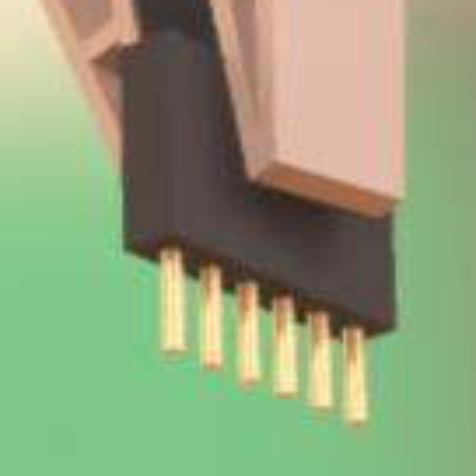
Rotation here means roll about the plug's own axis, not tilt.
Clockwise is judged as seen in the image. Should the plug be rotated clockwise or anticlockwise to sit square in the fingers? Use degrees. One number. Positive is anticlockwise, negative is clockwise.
9

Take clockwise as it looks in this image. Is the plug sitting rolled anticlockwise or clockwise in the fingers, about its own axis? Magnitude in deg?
9° clockwise
